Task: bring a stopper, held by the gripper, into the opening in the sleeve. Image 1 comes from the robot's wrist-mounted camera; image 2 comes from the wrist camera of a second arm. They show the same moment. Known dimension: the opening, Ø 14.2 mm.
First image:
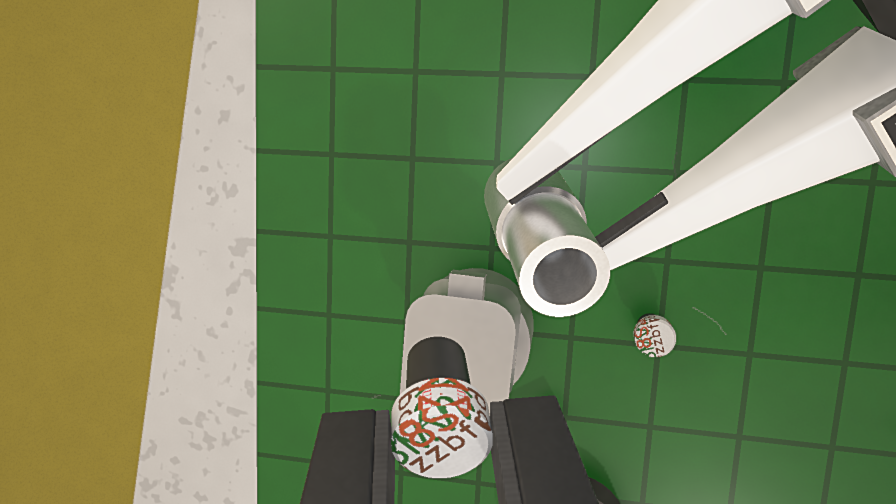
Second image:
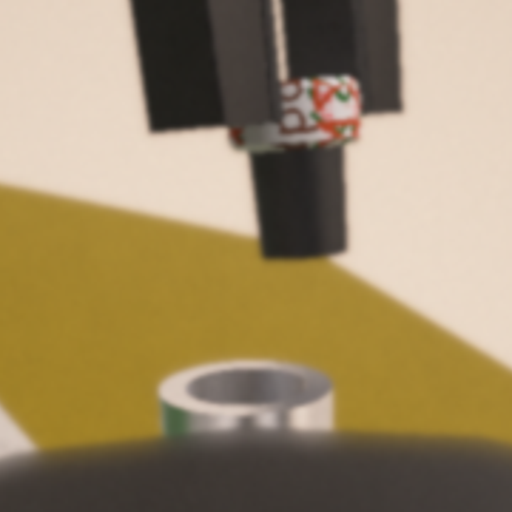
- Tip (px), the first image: (436, 359)
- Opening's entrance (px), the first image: (564, 277)
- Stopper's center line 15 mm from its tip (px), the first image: (439, 410)
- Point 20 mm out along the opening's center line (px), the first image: (589, 327)
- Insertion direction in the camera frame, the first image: [-0.08, -0.44, 0.89]
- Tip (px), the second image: (304, 254)
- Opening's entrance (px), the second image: (245, 385)
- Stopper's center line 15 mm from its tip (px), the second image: (296, 147)
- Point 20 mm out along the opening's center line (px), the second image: (239, 213)
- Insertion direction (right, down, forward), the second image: [0.03, 0.96, 0.29]
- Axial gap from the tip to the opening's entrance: 9.3 mm
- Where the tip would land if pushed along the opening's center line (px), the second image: (306, 318)
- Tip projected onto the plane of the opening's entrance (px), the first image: (433, 334)
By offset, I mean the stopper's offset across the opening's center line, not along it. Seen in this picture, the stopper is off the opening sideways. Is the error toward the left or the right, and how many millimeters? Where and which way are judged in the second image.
Toward the right, 7.9 mm
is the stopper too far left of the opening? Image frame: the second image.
no
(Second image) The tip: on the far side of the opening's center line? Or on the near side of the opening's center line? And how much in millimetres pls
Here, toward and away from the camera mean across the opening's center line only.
30.8 mm to the far side
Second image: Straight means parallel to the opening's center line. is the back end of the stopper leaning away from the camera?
yes
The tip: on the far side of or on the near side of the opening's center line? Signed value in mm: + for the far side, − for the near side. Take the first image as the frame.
5.5
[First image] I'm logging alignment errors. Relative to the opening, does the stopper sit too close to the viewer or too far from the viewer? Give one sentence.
It sits too far from the viewer.
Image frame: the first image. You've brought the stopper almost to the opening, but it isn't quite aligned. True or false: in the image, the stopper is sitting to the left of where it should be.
True
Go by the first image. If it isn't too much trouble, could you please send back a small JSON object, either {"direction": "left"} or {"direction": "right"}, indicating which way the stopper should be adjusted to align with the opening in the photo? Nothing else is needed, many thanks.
{"direction": "right"}
